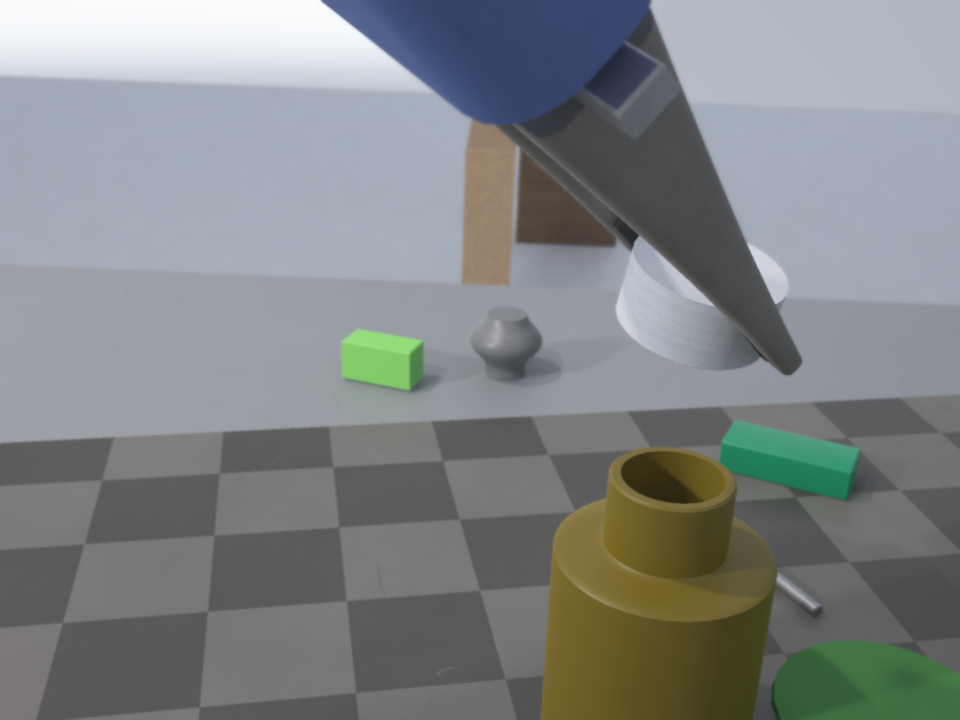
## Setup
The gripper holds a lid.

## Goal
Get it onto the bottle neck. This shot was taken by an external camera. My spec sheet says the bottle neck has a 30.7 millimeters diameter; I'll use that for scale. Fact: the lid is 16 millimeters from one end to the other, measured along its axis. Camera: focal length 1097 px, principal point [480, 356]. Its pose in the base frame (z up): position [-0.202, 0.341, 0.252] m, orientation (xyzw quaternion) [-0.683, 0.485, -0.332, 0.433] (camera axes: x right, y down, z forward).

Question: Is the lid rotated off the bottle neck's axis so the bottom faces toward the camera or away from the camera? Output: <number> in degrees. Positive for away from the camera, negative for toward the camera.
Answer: 9

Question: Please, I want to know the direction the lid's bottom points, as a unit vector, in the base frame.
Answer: [0.14, 0.19, -0.97]

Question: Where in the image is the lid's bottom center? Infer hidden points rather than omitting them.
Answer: [690, 325]

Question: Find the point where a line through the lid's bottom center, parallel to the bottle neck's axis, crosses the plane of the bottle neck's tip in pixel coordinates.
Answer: [672, 478]

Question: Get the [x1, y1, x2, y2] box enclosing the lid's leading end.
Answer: [616, 283, 765, 370]

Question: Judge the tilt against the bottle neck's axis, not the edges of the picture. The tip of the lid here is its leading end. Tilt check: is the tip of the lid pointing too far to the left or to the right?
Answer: left

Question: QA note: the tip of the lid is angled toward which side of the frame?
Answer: Left

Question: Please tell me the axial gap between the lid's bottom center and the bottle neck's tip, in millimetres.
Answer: 39.8 mm

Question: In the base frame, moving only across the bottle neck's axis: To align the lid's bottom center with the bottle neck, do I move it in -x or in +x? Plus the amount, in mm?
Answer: +x, 1.2 mm

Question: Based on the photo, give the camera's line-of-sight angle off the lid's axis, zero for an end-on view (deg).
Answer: 60 deg

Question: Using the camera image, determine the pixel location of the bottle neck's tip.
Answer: [672, 476]

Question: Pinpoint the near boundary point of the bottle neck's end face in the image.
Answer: [669, 507]

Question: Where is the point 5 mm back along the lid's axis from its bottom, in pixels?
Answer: [696, 306]

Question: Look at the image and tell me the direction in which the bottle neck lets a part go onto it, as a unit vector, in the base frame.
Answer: [0.00, 0.00, -1.00]

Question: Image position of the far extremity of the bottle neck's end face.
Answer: [676, 448]

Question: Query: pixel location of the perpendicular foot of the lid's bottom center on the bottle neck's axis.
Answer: [691, 323]
